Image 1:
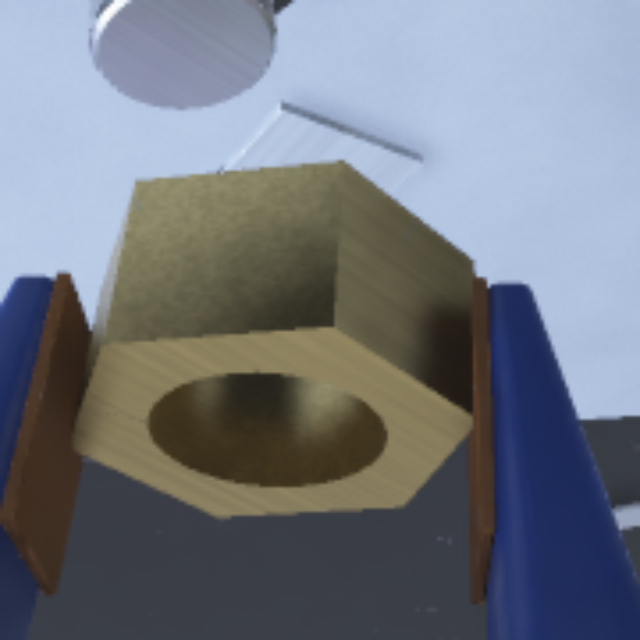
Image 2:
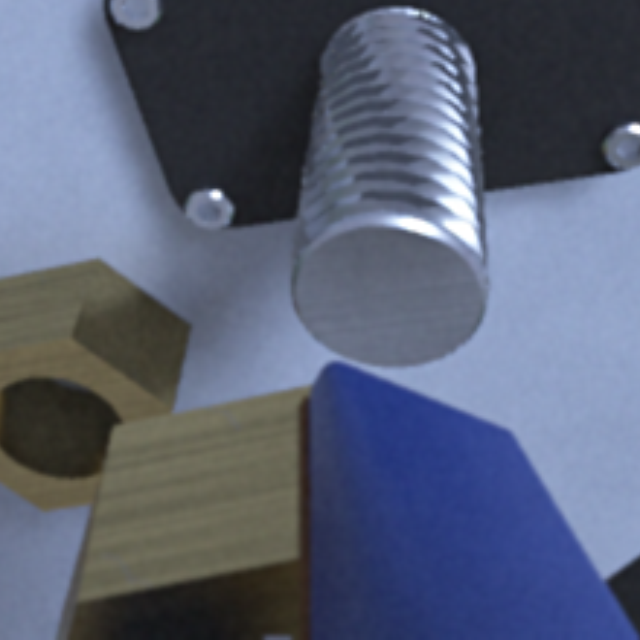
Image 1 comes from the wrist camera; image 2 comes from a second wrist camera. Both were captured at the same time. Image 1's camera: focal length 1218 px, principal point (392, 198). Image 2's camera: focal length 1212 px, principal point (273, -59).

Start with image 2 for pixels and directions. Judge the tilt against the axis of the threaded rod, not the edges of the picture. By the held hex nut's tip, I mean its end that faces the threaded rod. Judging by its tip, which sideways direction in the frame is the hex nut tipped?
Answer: Left
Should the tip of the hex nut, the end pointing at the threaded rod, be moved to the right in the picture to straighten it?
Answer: Yes
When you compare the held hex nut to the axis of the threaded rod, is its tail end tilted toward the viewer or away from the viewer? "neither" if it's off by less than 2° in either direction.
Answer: Toward
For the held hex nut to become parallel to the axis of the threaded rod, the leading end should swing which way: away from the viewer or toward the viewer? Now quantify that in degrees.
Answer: Toward, 10°
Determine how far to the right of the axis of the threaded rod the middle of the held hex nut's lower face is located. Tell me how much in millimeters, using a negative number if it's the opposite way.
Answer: -7.3
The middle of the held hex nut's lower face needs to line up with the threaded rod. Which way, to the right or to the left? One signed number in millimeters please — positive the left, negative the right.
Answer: -7.3
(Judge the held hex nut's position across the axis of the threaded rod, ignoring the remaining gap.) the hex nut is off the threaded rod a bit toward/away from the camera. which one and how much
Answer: away, 4.3 mm
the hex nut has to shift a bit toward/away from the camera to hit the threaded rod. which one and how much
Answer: toward, 4.3 mm
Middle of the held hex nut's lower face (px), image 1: (283, 274)
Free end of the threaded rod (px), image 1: (186, 50)
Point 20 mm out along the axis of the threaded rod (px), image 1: (200, 198)
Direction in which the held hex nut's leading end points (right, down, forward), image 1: [0.02, -0.78, 0.63]
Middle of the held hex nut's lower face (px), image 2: (282, 564)
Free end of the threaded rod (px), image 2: (387, 298)
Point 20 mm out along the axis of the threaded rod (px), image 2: (381, 468)
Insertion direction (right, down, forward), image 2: [0.11, -0.44, 0.89]
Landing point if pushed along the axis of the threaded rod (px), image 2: (310, 324)
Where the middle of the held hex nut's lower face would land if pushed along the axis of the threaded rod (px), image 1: (254, 76)
